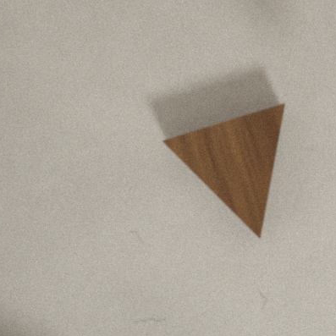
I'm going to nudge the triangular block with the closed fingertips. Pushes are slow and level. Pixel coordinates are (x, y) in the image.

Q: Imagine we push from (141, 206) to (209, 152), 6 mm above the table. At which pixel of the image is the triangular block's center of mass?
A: (236, 161)

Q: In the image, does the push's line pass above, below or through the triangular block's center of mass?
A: Above it

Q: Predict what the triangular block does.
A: It slides, and turns clockwise by about 25° (seen from above).
